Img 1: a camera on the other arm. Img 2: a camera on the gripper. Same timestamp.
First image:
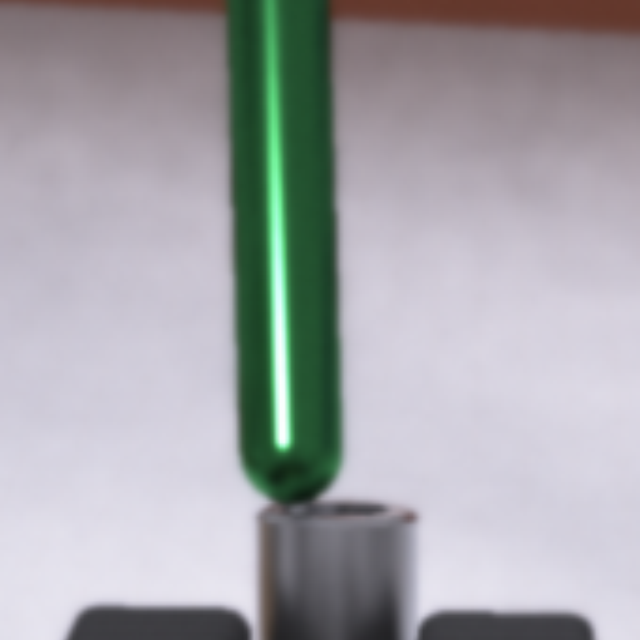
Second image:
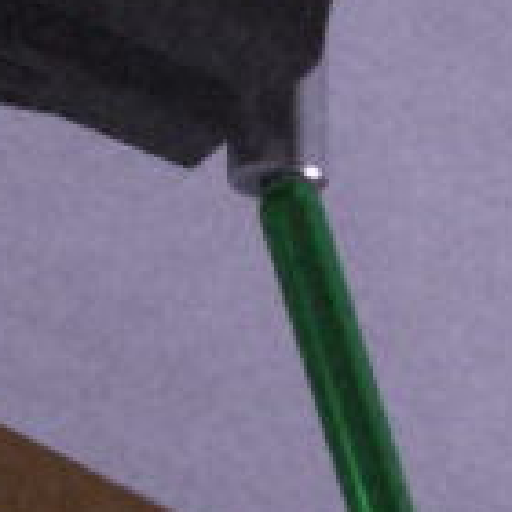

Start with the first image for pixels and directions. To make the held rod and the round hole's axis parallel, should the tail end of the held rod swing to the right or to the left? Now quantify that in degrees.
1.3° right
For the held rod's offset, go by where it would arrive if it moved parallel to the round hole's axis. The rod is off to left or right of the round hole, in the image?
Left
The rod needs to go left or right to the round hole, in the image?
Right
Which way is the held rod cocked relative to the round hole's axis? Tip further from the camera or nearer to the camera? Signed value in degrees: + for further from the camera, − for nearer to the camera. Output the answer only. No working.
-18.0
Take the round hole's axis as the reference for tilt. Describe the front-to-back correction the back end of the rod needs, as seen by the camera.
Leaning toward the camera
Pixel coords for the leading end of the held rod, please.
[292, 503]
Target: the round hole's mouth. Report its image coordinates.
[337, 508]
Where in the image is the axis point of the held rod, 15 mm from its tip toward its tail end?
[284, 218]
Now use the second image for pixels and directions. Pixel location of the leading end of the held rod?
[281, 179]
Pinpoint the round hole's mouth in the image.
[278, 185]
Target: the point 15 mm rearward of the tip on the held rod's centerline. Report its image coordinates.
[333, 354]
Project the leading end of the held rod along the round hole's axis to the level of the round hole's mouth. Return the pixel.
[281, 175]
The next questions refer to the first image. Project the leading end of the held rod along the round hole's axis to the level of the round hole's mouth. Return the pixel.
[292, 510]
